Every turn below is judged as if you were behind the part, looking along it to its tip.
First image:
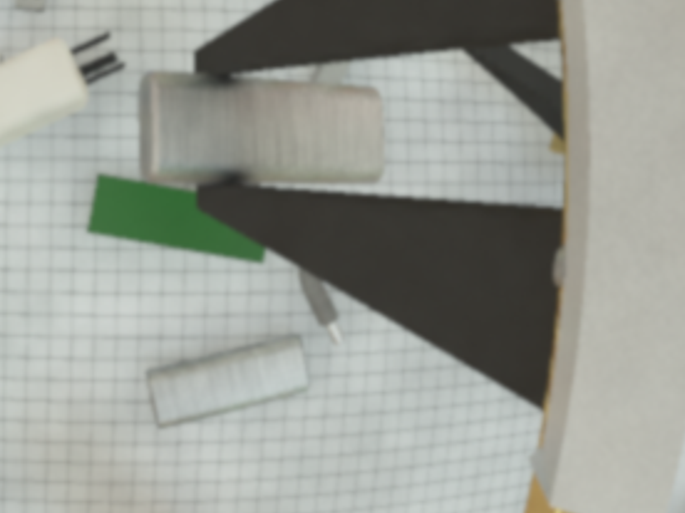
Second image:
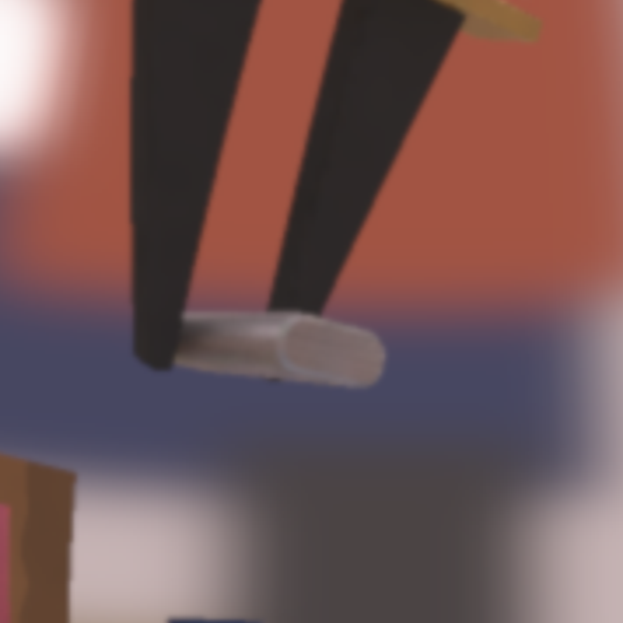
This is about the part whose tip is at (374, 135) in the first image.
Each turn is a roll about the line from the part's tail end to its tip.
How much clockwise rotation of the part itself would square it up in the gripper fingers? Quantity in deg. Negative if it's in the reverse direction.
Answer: +6
